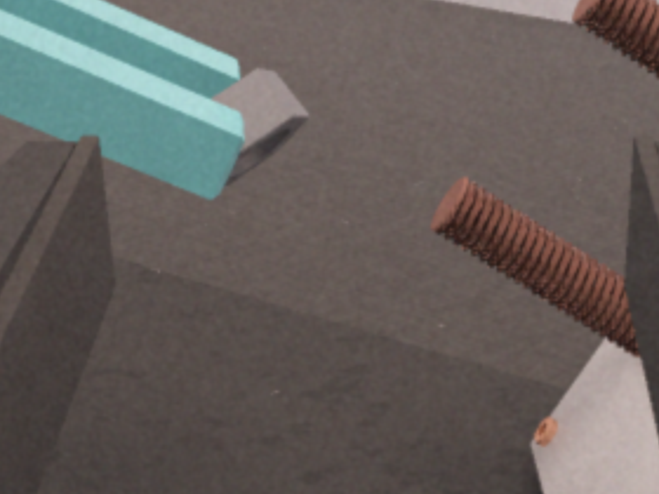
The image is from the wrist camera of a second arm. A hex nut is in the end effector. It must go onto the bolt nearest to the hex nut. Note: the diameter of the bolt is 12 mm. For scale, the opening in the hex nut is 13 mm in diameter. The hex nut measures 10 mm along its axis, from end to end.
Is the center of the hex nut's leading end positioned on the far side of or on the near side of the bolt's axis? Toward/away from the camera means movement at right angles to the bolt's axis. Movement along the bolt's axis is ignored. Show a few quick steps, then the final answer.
Leading end at [260, 152], bolt at [447, 203]
Gap along the axis ≈ 34.4 mm
Pushed straight on, it lands at [428, 257]
Its miss has a component of 12.5 px to the near side
Scale that way ≈ 1.17 px/mm
Offset = 12.5 / 1.17 = 10.7 mm
=> Near side

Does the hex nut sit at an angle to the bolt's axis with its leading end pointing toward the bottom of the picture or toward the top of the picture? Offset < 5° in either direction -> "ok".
Down

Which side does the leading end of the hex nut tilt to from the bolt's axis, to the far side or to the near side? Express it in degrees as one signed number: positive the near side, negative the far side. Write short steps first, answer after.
If it were straight, the hex nut would be seen about 86° from end-on
It's seen about 100° from end-on
Its rear end leans 100 - 86 = 14° to the far side, so its leading end points to the near side
=> +14
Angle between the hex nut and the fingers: 35°
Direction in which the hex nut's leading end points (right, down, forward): [0.62, 0.77, -0.14]
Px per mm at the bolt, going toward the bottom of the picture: 5.5
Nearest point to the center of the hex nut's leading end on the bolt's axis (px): [286, 102]
